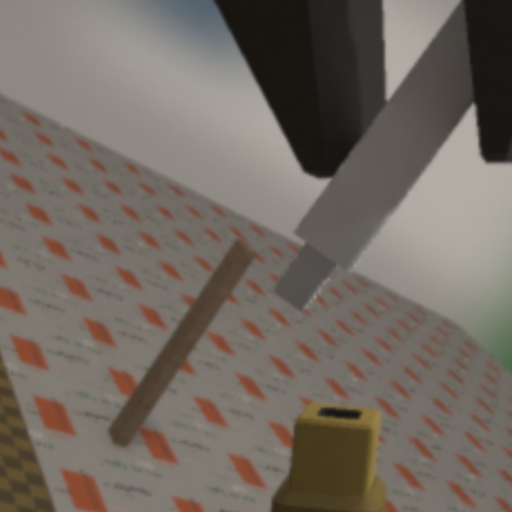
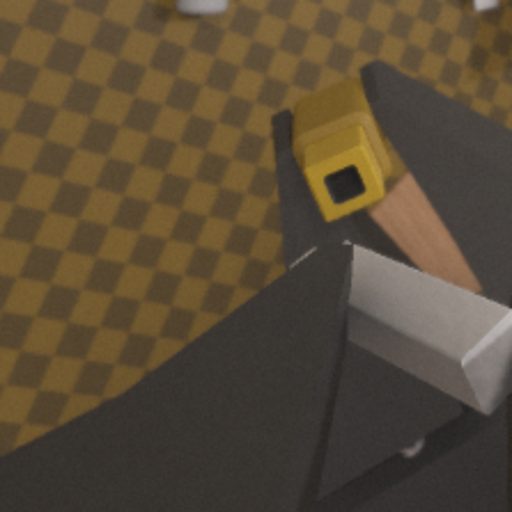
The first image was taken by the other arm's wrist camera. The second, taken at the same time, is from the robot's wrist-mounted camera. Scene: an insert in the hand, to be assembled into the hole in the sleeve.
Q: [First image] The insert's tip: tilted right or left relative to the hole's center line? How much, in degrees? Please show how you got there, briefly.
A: Tip at (289, 299)
30 mm back along its center line: (457, 67)
If it were straight, that would be at (319, 15)
The difference has a component of 141.6 px right
At about 9.55 px/mm, that's 141.6 / 9.55 = 14.8 mm
Its back end leans asin(14.8 / 30) = 30° that way, so its tip points left
So: left, 30°
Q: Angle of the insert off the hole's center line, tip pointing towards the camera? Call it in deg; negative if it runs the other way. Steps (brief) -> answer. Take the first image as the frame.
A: If it were straight, the insert would be seen about 83° from end-on
It's seen about 78° from end-on
Its back end leans 83 - 78 = 5° towards the camera, so its tip points away from the camera
So: -5
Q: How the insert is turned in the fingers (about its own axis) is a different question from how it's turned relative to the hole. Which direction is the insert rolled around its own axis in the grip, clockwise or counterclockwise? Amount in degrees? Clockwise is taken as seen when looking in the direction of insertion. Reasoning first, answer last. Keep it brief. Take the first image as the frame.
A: Across its tip, its midline runs from (274, 287) to (305, 310)
Square in the fingers, that would run from (278, 288) to (301, 310)
So it's rolled about 33° counterclockwise
So: counterclockwise, 33°
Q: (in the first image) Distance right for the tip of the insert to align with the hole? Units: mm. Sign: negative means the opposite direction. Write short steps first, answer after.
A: Tip at (289, 299), hole at (339, 413)
Gap along the axis ≈ 12.0 mm
Pushed straight in, it lands at (277, 413)
Its miss has a component of 62.0 px left
Scale that way ≈ 9.51 px/mm
Offset = 62.0 / 9.51 = 6.5 mm
So: 6.5
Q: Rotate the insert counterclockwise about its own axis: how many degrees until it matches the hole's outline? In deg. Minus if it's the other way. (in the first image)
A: -2
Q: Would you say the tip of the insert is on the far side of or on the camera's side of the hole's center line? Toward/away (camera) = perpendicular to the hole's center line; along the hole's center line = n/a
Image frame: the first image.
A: camera's side
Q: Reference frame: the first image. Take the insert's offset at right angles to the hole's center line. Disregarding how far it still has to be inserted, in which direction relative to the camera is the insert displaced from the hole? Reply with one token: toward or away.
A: toward
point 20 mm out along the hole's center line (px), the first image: (359, 228)
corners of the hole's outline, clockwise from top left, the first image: (323, 406), (362, 411), (357, 419), (316, 415)
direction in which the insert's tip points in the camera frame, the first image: [-0.59, 0.81, 0.00]
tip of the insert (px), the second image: (308, 269)
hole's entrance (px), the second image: (344, 184)
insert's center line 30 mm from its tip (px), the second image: (456, 340)
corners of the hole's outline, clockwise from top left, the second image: (323, 177), (354, 164), (366, 191), (335, 205)
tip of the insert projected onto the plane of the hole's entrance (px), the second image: (308, 223)
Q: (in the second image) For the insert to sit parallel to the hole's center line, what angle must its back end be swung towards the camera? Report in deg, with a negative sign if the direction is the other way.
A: -11
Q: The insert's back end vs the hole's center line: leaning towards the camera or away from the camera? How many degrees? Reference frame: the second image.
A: towards, 11°
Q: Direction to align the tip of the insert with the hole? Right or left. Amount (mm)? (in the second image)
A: right, 4.9 mm
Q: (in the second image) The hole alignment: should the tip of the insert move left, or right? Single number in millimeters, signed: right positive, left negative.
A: 4.9
